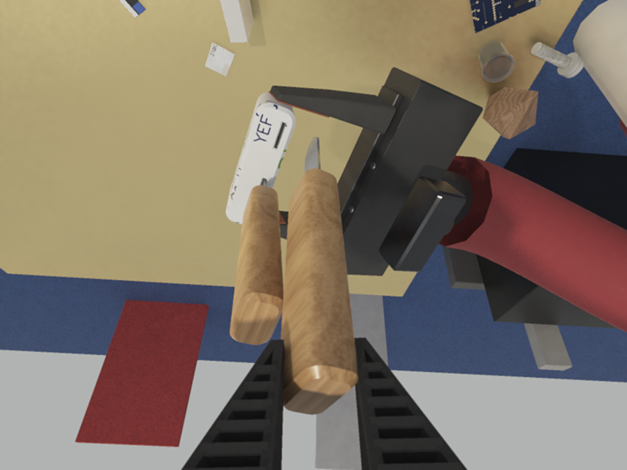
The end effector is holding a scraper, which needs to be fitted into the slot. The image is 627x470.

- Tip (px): (311, 140)
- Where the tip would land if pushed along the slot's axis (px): (309, 134)
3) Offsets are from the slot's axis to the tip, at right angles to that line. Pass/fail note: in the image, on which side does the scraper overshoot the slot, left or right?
Right
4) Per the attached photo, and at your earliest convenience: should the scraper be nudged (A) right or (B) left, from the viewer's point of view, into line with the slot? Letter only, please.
B
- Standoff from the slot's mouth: 11 mm
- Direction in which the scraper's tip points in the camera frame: [-0.01, -0.67, 0.74]
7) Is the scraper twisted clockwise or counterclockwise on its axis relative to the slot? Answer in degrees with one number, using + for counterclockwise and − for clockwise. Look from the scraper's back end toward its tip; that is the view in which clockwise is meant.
-4
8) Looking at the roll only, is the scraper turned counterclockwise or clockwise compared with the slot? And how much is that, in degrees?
Clockwise, 4°
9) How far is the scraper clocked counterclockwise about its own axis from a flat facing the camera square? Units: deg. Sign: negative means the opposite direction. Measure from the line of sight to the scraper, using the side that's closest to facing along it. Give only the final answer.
-27
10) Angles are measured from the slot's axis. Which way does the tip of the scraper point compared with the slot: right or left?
Right
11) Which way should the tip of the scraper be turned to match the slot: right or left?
Left
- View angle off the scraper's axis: 27°
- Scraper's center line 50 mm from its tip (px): (312, 199)
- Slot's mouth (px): (279, 136)
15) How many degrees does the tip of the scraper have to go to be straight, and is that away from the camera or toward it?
9°, away from the camera
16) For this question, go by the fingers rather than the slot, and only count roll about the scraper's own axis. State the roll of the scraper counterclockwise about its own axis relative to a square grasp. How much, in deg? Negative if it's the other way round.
-28
